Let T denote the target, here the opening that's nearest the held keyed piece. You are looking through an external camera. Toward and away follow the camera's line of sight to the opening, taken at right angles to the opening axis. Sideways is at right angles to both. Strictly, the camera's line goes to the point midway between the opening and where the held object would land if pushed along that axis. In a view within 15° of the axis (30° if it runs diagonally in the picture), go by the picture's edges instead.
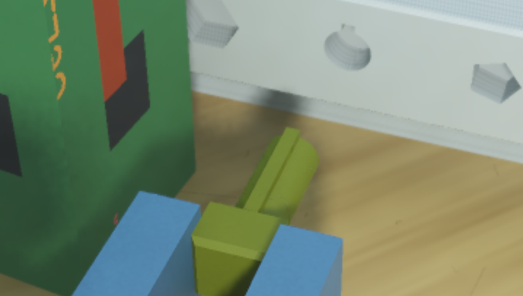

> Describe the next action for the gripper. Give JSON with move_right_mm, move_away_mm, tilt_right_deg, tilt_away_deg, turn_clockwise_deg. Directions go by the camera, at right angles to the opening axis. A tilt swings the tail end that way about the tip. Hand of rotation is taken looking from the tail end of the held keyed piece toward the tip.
{"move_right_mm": 0.1, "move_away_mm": 0.0, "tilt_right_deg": 0, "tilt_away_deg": 0, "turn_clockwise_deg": 0}
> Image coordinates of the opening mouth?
(347, 51)
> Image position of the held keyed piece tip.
(293, 155)
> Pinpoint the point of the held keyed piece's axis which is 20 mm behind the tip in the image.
(253, 232)
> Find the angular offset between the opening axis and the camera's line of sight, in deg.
40
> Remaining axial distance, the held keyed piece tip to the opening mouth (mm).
32.7 mm
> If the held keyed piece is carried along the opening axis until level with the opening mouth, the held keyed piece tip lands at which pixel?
(347, 50)
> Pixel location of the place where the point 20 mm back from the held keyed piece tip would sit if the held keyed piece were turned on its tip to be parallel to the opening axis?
(253, 231)
